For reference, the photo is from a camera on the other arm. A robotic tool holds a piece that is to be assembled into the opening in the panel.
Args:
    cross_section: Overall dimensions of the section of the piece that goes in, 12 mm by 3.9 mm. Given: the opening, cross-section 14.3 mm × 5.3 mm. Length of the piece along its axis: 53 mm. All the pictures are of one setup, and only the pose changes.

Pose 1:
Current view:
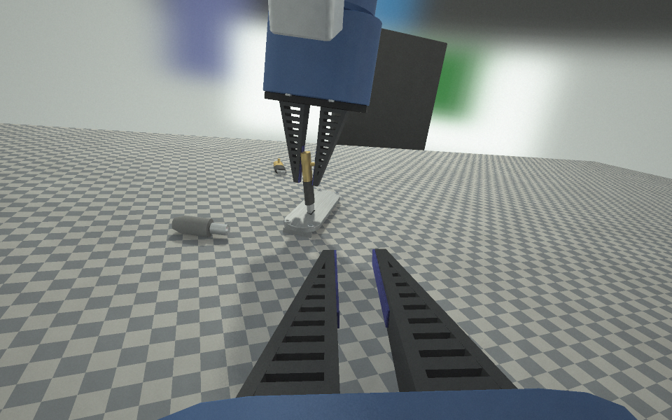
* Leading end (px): (310, 211)
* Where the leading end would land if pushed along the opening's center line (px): (310, 212)

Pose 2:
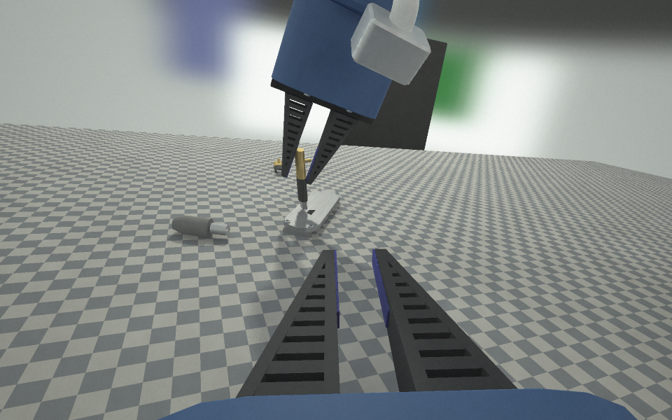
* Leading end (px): (303, 207)
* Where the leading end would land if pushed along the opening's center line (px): (303, 210)

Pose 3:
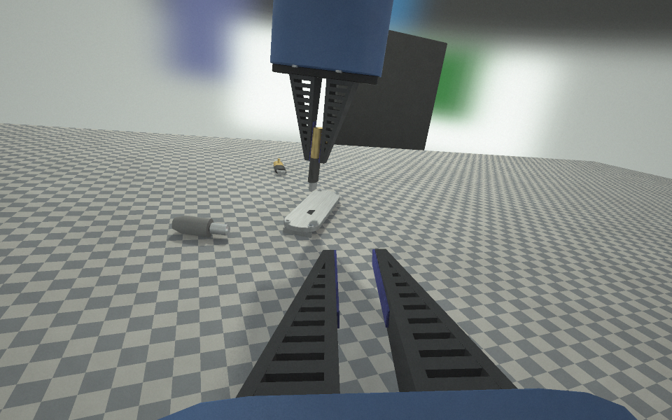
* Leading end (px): (312, 189)
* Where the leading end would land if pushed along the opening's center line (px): (309, 213)

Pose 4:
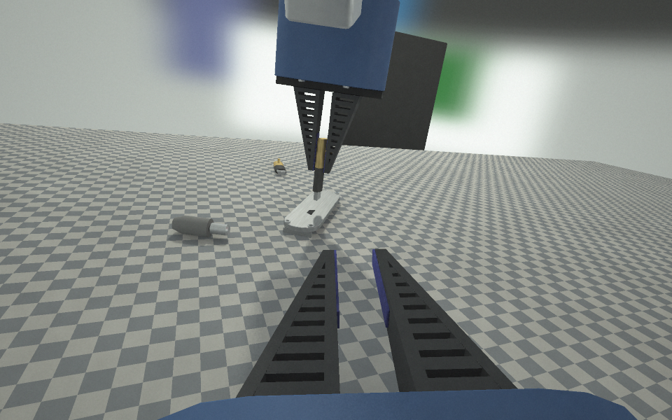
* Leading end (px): (316, 199)
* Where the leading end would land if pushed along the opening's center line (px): (315, 212)

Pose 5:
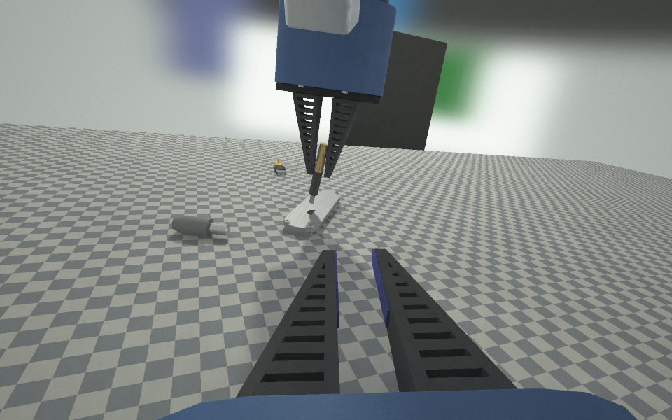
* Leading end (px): (311, 201)
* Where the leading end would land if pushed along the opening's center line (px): (310, 210)
